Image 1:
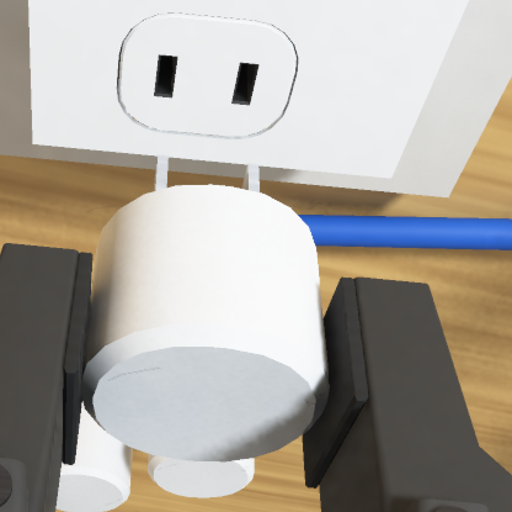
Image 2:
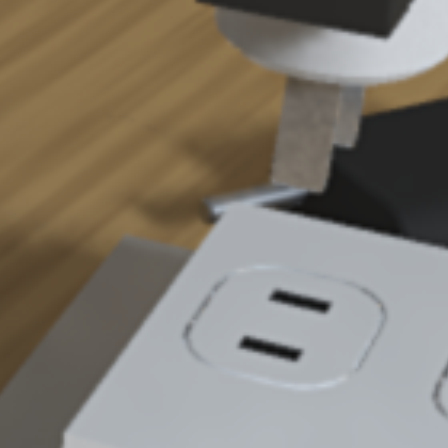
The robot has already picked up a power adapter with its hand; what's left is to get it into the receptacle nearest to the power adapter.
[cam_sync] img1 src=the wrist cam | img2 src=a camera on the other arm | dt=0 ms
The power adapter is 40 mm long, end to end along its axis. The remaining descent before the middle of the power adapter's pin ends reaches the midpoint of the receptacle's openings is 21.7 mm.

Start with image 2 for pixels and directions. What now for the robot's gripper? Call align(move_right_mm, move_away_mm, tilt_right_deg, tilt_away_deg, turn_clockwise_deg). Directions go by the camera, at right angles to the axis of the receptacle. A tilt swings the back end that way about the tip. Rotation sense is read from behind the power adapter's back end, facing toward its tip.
align(0.1, 0.2, 0, 0, 0)
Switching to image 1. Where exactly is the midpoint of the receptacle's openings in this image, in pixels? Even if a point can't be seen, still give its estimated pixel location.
(205, 80)
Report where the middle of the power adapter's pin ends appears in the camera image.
(205, 174)
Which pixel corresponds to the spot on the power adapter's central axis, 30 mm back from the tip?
(203, 342)
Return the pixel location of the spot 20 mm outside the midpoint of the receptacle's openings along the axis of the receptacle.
(203, 165)
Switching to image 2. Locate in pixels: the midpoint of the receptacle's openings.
(285, 324)
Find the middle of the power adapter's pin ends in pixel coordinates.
(312, 163)
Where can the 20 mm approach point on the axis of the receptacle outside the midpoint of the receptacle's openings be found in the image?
(311, 176)
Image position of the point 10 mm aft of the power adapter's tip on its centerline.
(327, 82)
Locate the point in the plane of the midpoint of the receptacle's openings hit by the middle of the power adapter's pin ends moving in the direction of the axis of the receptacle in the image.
(284, 325)
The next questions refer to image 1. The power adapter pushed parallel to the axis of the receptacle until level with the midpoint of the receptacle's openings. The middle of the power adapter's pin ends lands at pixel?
(206, 80)
